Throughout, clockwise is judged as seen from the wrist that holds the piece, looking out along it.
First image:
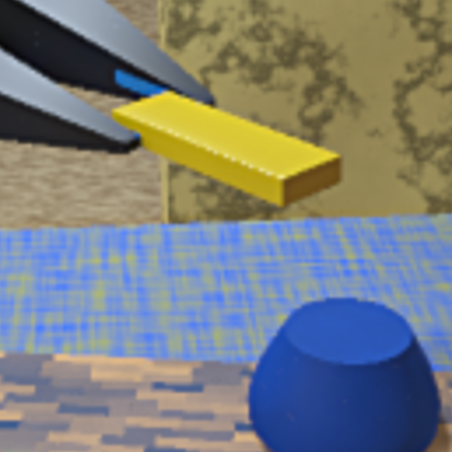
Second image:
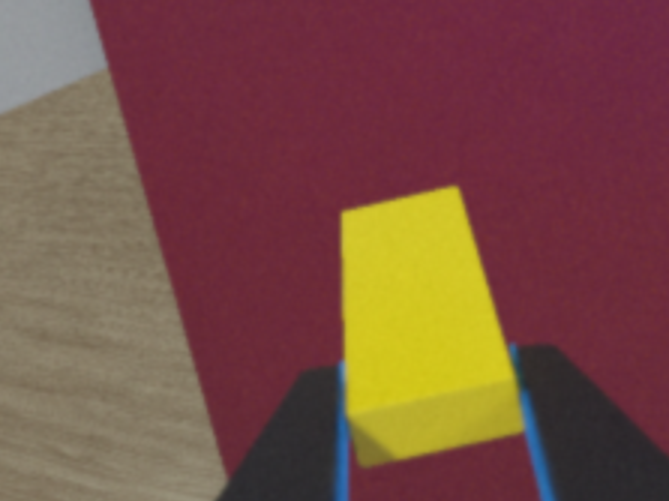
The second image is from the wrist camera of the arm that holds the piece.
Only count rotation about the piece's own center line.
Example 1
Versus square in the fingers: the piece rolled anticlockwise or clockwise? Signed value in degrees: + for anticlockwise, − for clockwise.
6
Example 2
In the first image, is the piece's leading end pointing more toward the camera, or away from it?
toward
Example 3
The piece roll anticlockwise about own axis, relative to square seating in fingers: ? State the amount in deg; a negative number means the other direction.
6
